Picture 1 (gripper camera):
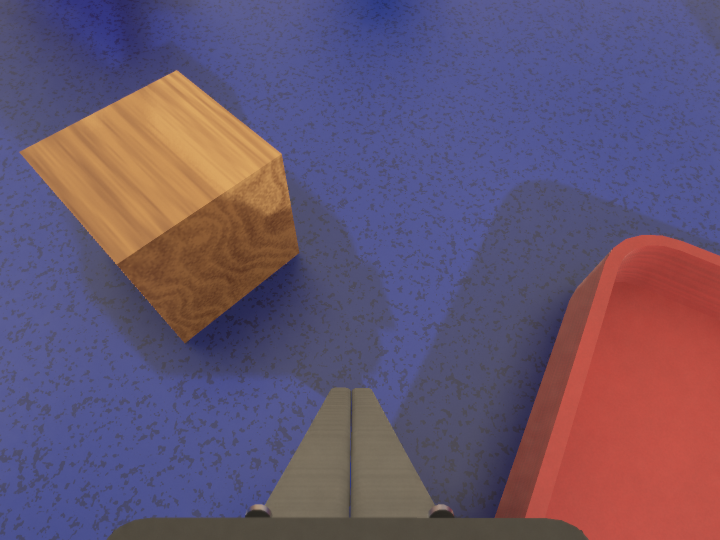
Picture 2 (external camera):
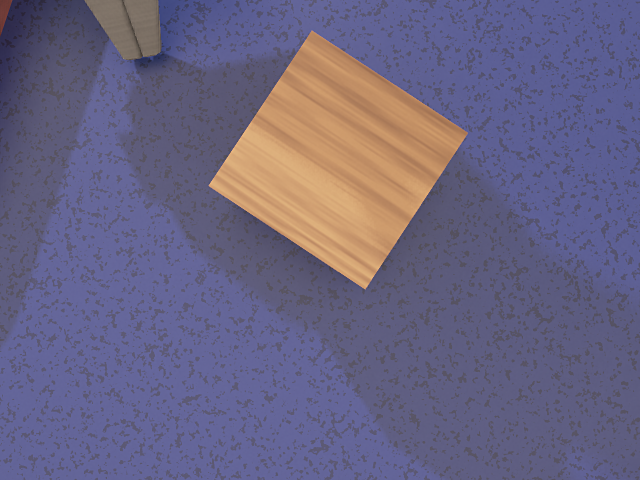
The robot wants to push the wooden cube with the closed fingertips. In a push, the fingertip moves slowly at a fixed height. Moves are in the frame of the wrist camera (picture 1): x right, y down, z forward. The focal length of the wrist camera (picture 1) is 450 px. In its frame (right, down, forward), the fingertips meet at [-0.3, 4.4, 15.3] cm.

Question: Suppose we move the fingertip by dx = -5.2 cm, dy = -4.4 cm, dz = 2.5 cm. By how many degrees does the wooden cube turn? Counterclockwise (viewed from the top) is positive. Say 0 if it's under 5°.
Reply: 0

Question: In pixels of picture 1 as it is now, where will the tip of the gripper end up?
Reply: [222, 267]

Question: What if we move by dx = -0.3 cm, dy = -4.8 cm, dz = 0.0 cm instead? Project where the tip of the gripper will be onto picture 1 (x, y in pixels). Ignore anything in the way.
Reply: [341, 257]

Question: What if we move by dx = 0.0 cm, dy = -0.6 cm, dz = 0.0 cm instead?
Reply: [351, 380]

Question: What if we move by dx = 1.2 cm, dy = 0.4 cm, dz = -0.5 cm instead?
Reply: [388, 414]

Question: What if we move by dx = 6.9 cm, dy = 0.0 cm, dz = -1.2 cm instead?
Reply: [570, 409]
